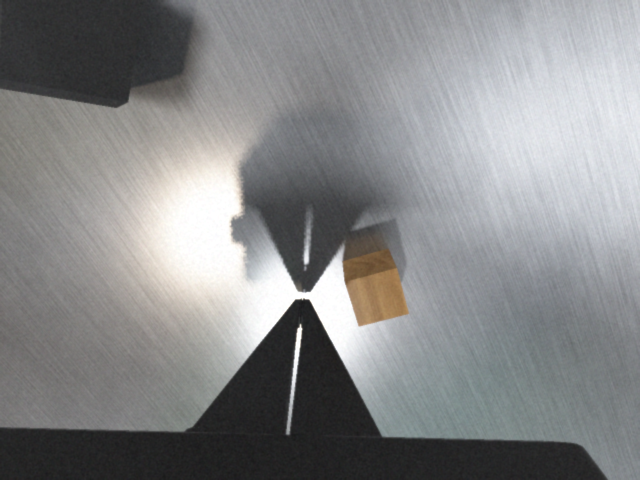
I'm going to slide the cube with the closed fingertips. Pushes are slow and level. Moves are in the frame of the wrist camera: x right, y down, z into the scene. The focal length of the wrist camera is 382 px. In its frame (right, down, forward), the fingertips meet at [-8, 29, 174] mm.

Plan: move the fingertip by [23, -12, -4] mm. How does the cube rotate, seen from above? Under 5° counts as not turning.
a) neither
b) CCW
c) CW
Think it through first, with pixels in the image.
The push goes from [302, 303] to [353, 278].
In the image, it goes mostly right.
The center of mass is at [374, 286]. Projected to the push's height, it's at [372, 282].
The push's line passes above the center of mass.
Pushing right, above the center of mass, turns it clockwise.
Answer: c

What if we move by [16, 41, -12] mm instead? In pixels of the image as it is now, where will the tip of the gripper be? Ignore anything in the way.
[339, 403]
